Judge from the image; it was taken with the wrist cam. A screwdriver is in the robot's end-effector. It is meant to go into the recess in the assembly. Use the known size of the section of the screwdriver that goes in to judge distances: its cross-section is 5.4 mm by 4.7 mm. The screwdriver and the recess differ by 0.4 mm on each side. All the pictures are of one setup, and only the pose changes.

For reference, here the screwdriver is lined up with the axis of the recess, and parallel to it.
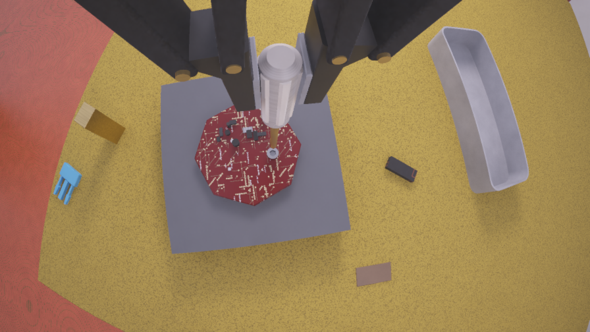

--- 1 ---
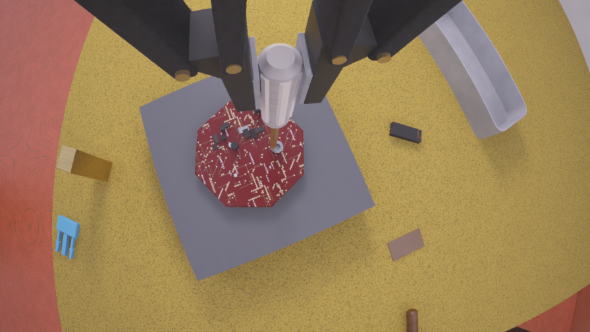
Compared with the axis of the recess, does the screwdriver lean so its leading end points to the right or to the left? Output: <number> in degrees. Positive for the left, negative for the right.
0.0
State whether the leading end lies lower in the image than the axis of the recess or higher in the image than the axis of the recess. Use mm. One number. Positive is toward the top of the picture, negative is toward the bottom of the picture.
-1.4
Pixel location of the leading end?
[273, 145]
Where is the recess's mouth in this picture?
[276, 146]
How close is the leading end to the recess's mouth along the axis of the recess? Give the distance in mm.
Hard to tell when looking along the axis: probably 0 to 20 mm. A side view would settle it.

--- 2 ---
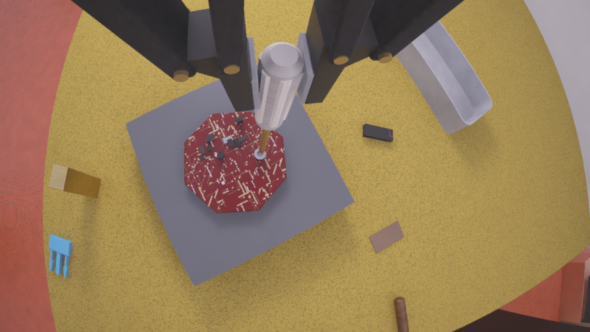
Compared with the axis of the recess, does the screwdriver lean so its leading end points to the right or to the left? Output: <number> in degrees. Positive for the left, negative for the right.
0.0
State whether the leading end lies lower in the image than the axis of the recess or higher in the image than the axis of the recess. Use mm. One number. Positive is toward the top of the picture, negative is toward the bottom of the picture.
-4.4
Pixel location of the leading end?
[261, 150]
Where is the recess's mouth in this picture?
[260, 153]
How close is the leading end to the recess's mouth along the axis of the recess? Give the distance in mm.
Hard to tell when looking along the axis: probably 14 to 40 mm. A side view would settle it.

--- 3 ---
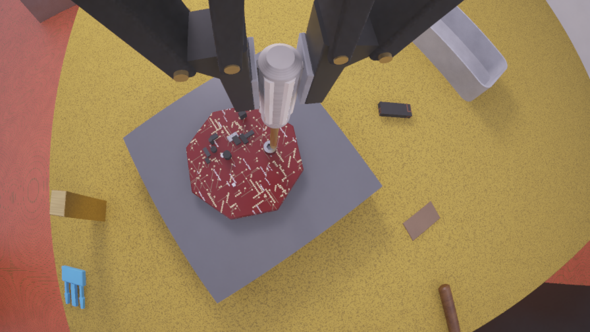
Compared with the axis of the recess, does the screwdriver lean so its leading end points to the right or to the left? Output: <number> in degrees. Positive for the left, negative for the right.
+0.9
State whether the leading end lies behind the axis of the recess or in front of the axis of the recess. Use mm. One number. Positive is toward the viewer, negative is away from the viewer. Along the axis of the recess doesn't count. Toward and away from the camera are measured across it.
-0.4
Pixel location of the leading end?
[273, 146]
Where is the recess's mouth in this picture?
[270, 146]
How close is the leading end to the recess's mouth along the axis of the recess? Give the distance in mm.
Hard to tell from this far: probably 0 to 11 mm. A closer look would help.
